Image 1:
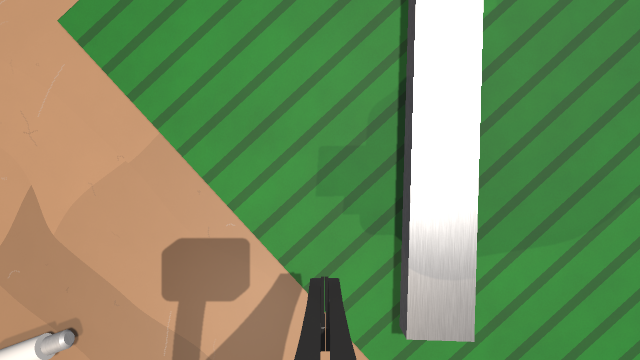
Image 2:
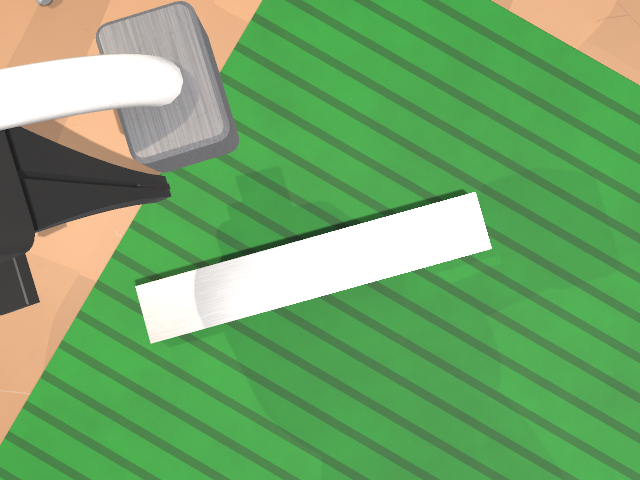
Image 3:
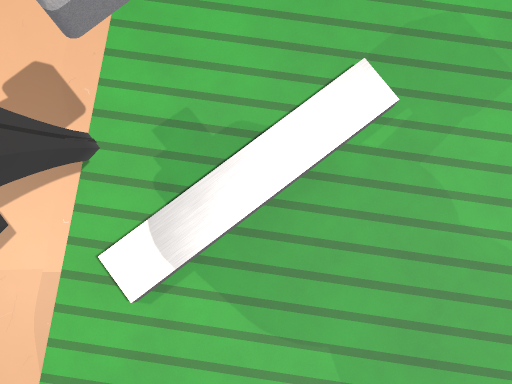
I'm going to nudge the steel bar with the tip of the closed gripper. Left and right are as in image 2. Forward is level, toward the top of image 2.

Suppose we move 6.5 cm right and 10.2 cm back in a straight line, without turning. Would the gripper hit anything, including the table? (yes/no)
no
